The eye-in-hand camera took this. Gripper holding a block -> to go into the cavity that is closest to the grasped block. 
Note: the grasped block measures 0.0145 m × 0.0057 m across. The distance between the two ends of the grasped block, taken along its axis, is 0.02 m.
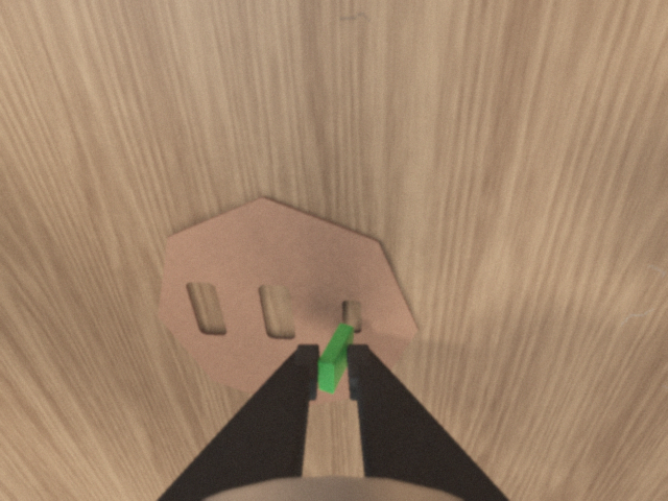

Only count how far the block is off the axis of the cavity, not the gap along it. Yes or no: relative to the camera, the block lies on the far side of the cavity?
Yes
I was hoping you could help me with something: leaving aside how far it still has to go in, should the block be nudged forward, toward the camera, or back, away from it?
forward
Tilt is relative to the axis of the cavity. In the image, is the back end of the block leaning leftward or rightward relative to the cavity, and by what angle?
Leftward, 14°
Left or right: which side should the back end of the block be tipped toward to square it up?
Right
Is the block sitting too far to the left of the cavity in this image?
Yes
